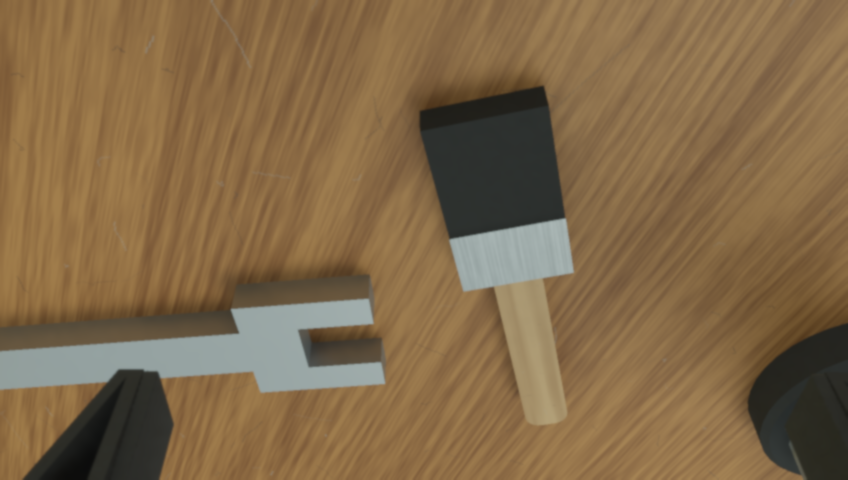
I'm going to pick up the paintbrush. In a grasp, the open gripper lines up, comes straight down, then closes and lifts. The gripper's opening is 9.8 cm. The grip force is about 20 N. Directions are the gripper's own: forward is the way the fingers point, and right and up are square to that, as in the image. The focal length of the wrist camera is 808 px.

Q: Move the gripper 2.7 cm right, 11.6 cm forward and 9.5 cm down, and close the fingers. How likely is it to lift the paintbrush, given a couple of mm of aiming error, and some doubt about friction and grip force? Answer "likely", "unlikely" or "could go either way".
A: unlikely
